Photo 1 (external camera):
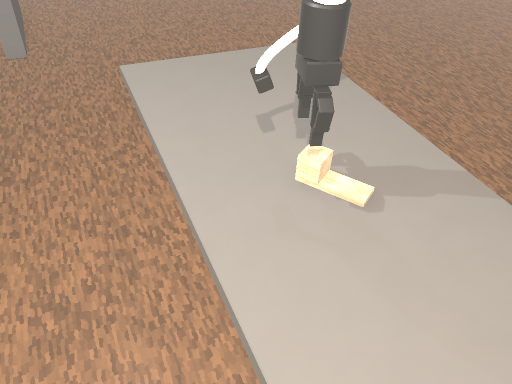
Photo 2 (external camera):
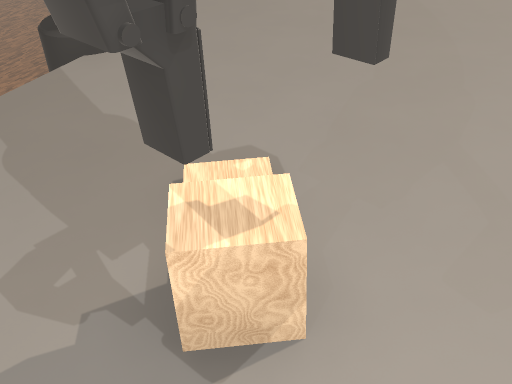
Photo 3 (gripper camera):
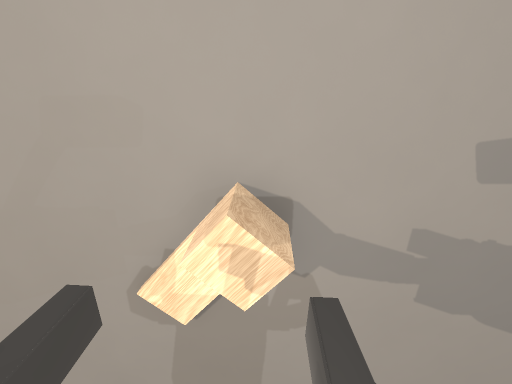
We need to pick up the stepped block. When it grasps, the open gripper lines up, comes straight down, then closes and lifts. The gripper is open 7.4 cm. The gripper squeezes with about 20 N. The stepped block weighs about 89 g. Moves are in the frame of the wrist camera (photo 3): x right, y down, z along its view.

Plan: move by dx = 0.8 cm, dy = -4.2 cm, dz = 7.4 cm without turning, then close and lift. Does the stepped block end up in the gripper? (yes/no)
no
